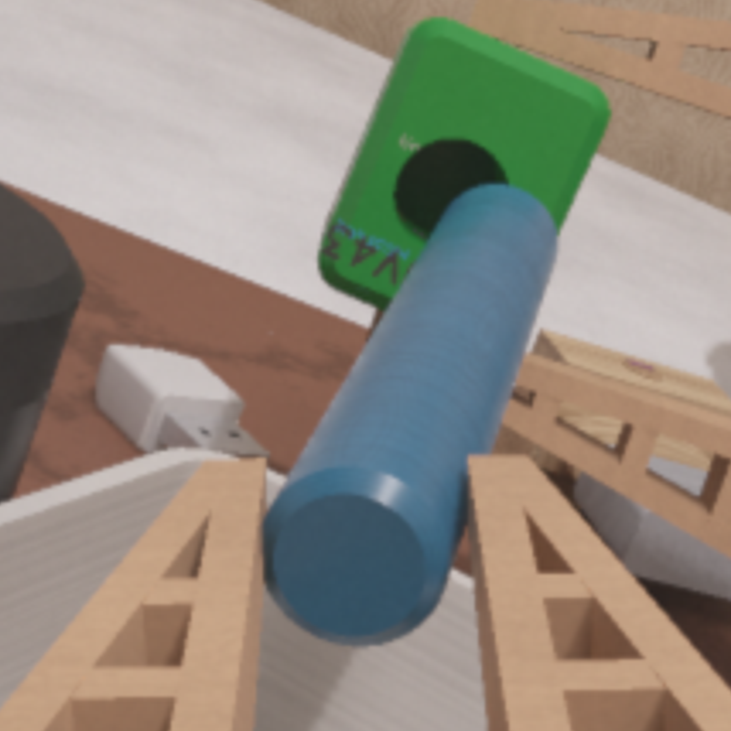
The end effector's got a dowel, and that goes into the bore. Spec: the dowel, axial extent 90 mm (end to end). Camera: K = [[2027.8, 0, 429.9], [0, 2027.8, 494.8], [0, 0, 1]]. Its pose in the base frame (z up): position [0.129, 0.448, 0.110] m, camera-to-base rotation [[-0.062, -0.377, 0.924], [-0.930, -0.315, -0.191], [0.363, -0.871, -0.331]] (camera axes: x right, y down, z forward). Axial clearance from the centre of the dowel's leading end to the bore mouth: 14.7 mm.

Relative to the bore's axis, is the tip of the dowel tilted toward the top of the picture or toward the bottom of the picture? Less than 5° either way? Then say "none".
up
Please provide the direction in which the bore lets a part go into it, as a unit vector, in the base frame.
[0.99, -0.09, -0.14]
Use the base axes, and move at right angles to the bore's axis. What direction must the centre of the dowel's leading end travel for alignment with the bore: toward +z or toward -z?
+z
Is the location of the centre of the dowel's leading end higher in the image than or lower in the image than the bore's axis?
lower
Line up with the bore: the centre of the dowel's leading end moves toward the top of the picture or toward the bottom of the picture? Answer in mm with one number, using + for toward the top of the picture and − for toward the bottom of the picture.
+3.7
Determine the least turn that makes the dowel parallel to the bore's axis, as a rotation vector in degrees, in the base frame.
[2, 11, 6]
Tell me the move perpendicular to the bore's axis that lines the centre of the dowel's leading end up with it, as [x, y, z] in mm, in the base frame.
[0.7, 5.4, 1.8]
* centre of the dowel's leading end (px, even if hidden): (498, 242)
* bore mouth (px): (451, 196)
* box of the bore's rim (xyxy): [393, 137, 510, 255]
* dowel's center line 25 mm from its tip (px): (469, 304)
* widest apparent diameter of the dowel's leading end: 96 px
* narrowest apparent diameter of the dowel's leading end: 92 px
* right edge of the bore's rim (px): (510, 196)
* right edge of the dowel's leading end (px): (546, 243)
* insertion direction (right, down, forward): [-0.03, -0.22, 0.97]
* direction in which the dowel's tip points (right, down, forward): [0.14, -0.36, 0.92]
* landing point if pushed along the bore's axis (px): (490, 229)
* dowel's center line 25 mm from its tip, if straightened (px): (515, 268)
